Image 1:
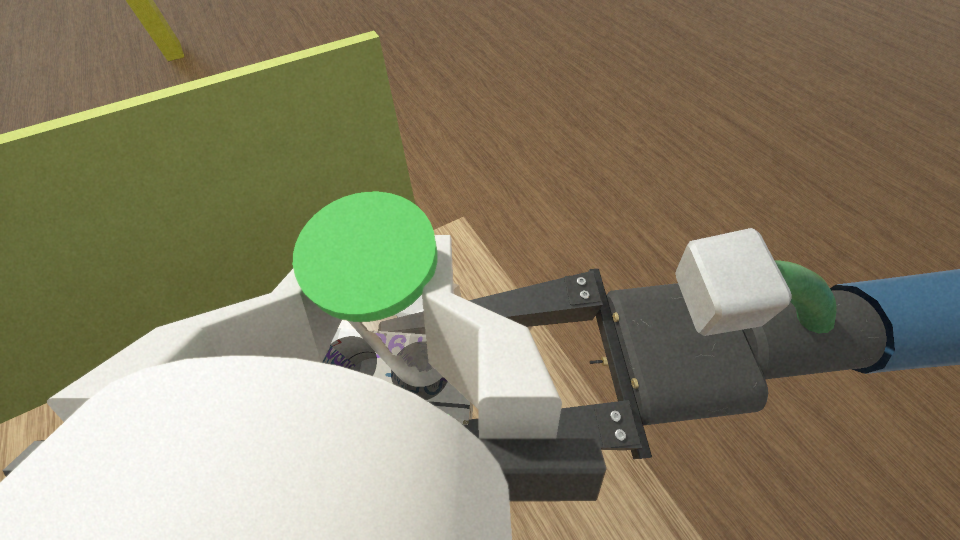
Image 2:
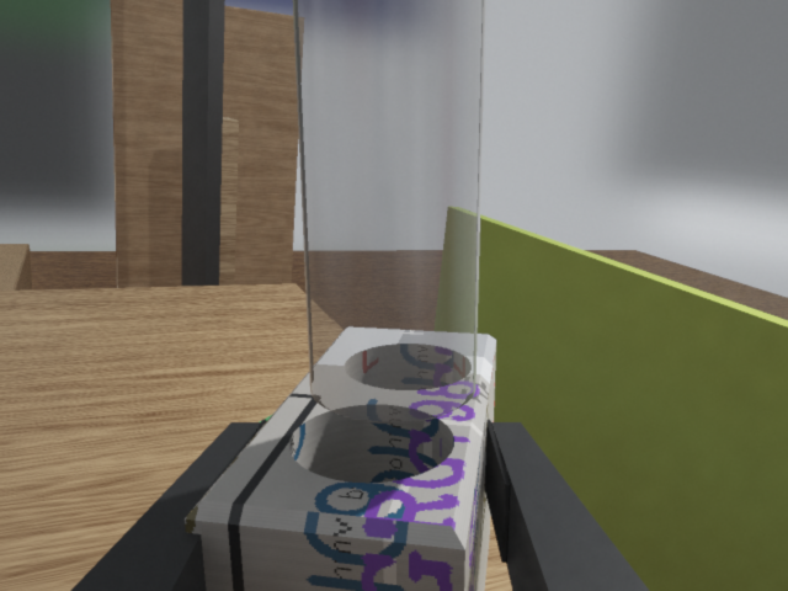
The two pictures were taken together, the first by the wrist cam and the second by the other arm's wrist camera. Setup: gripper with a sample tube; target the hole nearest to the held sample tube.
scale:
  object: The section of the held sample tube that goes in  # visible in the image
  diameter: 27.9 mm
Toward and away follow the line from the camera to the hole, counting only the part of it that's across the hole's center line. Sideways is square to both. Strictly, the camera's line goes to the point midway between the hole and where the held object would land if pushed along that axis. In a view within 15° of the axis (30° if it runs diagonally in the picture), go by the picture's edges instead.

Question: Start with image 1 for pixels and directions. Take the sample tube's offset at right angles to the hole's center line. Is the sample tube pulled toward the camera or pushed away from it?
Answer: pushed
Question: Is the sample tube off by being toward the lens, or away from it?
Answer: Away from the lens, 2.4 mm.
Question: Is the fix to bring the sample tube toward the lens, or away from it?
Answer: Toward the lens, 2.4 mm.
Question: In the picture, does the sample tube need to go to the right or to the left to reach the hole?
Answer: It needs to go to the left.
